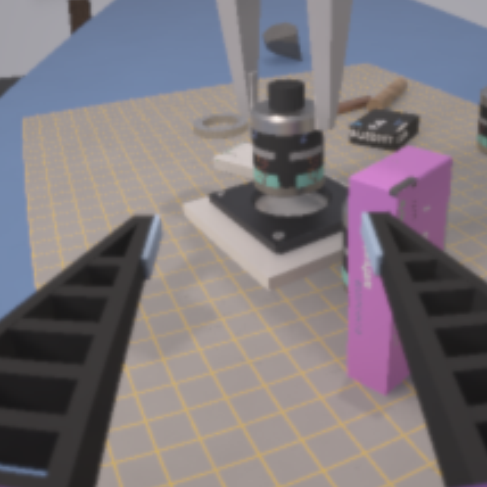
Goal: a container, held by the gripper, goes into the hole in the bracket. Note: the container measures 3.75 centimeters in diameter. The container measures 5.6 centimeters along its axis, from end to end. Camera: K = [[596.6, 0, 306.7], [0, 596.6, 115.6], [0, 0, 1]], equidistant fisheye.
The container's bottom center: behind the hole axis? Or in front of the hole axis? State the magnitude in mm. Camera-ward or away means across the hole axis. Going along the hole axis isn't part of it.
Can't tell exactly from this view: somewhere between 3.0 mm in front and 9.0 mm behind. A closer look or another angle would help.

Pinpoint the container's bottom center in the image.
[289, 184]

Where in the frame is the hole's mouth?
[291, 196]

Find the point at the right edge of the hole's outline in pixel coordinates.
[328, 194]

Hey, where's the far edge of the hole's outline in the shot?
[290, 180]

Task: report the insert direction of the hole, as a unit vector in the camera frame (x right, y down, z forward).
[0.03, 0.95, 0.32]

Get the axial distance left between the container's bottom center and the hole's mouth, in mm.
6.7 mm

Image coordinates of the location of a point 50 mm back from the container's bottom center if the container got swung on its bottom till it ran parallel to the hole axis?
[285, 95]

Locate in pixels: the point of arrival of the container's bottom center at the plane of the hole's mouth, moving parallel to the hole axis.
[289, 195]
